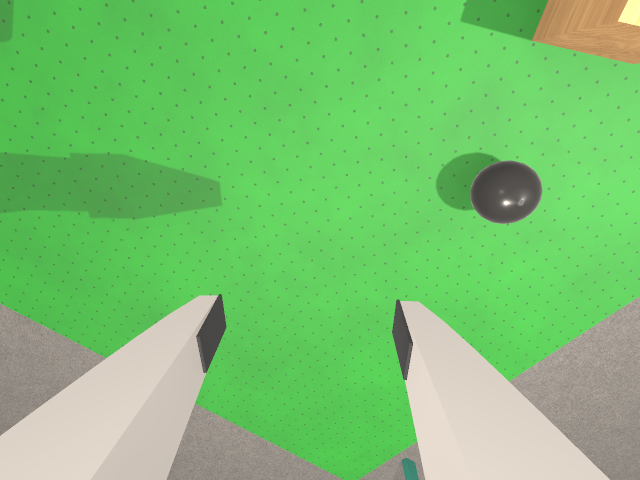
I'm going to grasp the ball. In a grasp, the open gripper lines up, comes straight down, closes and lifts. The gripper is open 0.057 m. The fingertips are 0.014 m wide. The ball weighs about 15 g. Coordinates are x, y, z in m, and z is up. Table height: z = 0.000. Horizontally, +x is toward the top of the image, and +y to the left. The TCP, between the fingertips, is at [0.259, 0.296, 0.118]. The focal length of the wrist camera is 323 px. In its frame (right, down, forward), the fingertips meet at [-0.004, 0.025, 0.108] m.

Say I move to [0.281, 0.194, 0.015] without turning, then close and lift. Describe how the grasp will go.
It's held firmly, and lifts cleanly.

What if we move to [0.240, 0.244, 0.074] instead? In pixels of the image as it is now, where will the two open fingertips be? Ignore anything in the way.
[362, 288] and [482, 291]

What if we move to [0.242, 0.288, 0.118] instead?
[251, 349] and [410, 354]

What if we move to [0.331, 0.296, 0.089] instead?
[223, 76] and [400, 78]

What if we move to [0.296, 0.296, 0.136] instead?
[181, 235] and [423, 241]

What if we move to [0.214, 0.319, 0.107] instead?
[192, 379] and [325, 383]

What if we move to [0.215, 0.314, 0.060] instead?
[233, 310] and [335, 313]

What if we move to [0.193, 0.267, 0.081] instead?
[315, 370] and [425, 374]
